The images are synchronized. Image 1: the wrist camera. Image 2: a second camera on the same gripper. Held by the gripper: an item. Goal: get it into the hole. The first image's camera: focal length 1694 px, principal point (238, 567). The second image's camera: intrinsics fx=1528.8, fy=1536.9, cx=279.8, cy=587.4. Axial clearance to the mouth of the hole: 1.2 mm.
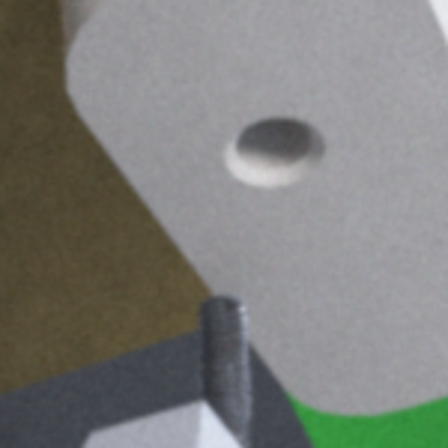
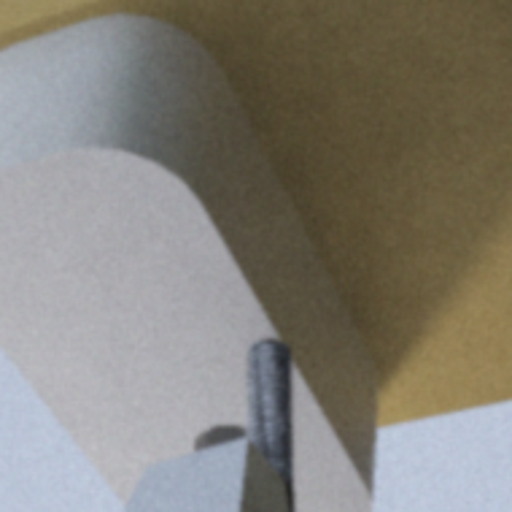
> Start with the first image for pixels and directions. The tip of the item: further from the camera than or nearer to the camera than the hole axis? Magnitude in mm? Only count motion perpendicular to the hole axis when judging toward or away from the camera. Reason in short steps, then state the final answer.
The first image: leading end at (223, 308), hole at (275, 152)
The second image: leading end at (269, 351), hole at (230, 448)
Let g be the gap along the axis, d the offset away from the first image's camera, and s the offset to the right in the first image
s ≈ -3.9 mm
In the first image it looks 8.4 mm out along the axis: 0.75 g + 0.66 d + 0.02 s = 8.4
In the second image it looks -6.6 mm out along the axis: 0.78 g - 0.62 d + 0.12 s = -6.6
Solving: g = 1.2 mm, d = 11.4 mm
Answer: Further, 11.4 mm

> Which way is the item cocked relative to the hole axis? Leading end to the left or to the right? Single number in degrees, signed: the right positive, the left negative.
+5

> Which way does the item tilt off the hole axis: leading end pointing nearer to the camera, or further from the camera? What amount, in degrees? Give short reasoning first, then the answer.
If it were straight, the item would be seen about 54° from end-on
It's seen about 50° from end-on
Its rear end leans 54 - 50 = 4° nearer to the camera, so its leading end points further from the camera
Answer: Further, 4°
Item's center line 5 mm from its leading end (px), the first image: (223, 375)
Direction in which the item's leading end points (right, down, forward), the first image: [-0.01, -0.86, 0.51]
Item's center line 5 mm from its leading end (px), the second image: (269, 412)
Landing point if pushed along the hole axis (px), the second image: (271, 337)
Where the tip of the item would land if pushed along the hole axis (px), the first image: (221, 291)
